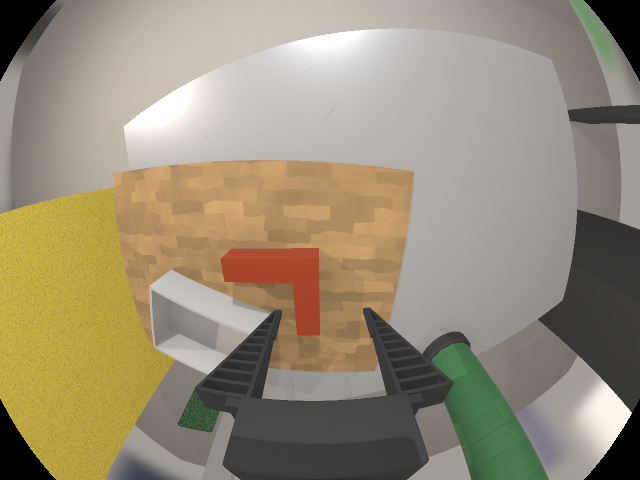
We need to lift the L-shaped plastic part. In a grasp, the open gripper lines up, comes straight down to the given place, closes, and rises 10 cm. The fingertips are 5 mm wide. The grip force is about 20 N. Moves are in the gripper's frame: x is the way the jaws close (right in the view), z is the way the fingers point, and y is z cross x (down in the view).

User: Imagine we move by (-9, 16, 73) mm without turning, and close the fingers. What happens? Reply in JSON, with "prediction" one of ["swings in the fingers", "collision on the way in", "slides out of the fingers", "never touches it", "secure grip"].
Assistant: {"prediction": "secure grip"}

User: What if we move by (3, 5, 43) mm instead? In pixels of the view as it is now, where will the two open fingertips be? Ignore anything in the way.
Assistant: (291, 292) and (358, 290)

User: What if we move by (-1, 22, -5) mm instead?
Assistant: (282, 334) and (360, 332)
